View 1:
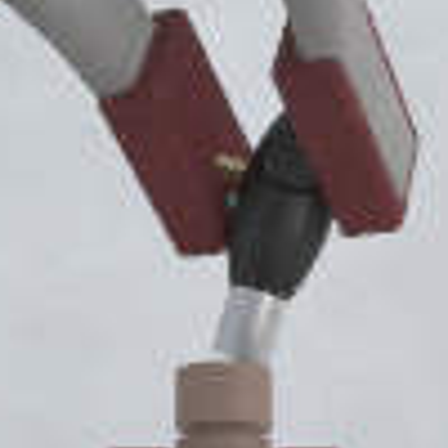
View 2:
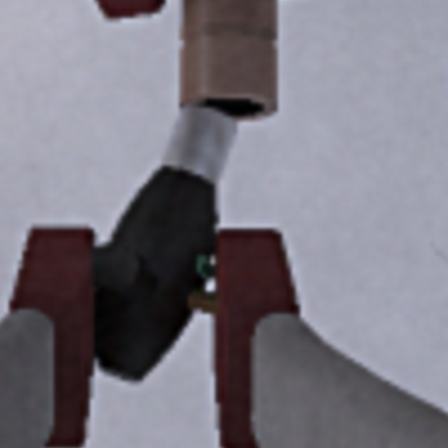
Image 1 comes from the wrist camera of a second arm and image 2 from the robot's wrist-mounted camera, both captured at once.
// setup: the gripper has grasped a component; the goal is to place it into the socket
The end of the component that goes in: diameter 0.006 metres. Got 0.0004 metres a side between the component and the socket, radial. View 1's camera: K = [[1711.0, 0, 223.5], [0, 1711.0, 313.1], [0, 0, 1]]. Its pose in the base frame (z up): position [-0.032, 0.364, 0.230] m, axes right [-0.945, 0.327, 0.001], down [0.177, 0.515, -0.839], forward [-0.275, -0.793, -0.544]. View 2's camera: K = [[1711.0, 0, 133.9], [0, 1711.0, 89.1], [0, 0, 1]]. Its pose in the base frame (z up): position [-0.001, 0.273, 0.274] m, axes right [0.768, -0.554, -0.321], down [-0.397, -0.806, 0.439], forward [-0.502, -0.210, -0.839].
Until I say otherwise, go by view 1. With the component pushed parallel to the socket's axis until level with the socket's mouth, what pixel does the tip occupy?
(240, 369)

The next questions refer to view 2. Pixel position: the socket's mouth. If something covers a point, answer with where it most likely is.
(229, 108)

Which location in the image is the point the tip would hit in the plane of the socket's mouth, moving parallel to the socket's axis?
(209, 107)

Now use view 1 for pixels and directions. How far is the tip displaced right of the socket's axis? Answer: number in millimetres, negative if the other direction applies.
+2

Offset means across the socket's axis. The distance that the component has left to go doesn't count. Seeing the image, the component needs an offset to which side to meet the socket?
The left

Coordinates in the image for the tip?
(240, 358)

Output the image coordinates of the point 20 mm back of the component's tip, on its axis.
(295, 168)

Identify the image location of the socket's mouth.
(223, 371)

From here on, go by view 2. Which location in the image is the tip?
(209, 117)

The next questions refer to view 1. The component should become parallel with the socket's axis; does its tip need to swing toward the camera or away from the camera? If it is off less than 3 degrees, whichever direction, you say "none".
Toward

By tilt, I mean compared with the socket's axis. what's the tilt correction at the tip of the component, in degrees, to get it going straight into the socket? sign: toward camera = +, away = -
+9°

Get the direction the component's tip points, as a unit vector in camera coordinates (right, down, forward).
[-0.28, 0.96, -0.08]

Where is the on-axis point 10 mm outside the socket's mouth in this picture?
(223, 275)

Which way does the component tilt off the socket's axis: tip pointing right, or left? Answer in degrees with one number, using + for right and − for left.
-16

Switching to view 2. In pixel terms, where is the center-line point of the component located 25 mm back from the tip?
(123, 358)

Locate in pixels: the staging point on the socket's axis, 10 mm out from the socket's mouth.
(229, 207)

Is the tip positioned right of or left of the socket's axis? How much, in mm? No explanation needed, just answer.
Left, 2 mm

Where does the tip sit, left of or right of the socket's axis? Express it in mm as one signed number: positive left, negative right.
+2
